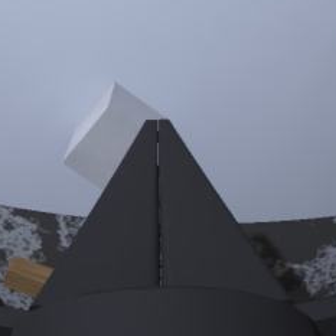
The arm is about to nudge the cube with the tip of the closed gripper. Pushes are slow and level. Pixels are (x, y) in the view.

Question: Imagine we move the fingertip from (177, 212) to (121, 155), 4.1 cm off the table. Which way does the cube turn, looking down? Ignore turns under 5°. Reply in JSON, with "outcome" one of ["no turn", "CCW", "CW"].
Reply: {"outcome": "no turn"}
